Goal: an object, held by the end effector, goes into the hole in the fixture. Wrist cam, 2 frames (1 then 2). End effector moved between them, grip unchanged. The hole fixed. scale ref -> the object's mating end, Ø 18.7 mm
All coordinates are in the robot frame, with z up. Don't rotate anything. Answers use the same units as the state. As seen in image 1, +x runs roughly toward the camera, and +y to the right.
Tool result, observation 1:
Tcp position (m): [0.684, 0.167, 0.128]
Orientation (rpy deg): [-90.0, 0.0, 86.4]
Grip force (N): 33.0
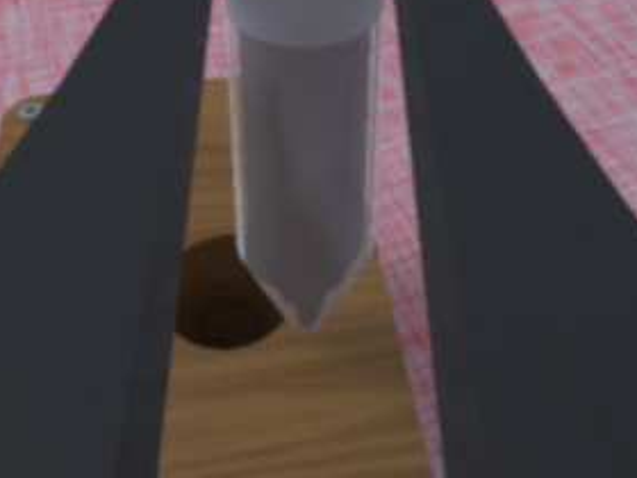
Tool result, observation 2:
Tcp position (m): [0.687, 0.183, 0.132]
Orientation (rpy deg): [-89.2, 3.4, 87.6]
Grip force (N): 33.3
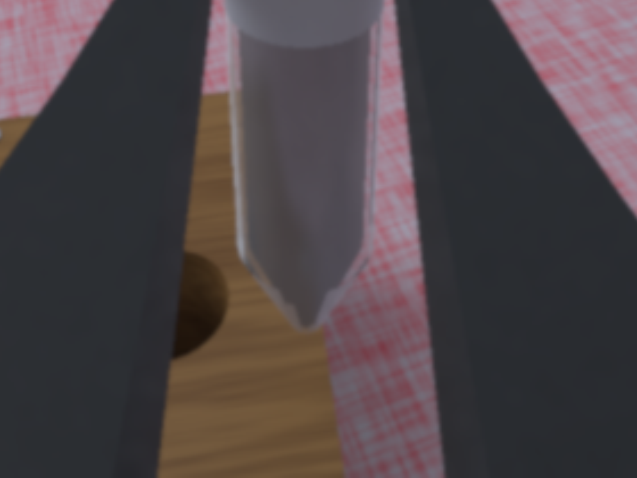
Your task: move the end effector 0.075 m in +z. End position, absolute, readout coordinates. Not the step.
[0.687, 0.183, 0.207]
